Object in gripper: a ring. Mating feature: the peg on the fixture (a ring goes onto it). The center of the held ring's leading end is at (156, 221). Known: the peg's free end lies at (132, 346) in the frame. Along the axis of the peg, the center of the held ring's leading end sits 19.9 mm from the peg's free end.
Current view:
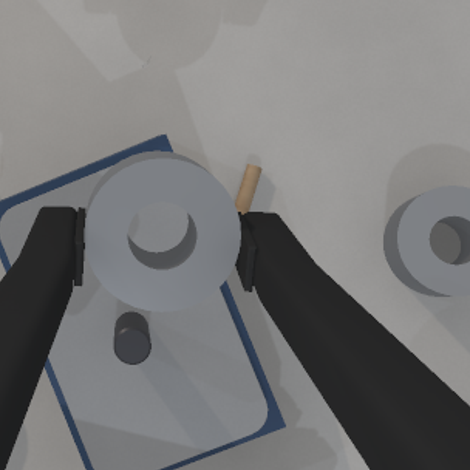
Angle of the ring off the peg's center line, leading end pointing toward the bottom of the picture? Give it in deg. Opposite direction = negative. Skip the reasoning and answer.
-7.4
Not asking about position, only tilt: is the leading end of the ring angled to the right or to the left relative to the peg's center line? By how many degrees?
Left, 1.7°
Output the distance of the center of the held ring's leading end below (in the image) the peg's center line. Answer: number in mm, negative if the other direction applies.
-31.3
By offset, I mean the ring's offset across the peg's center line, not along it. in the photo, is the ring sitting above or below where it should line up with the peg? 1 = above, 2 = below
1
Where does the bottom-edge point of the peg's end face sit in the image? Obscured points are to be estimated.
(132, 363)
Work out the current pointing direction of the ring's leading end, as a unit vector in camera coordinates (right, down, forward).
[0.04, -0.14, 0.99]
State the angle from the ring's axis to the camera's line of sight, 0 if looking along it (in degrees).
10.9°
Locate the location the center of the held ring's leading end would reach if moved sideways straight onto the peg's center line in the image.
(133, 364)
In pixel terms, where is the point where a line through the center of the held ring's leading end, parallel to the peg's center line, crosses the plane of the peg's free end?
(153, 217)
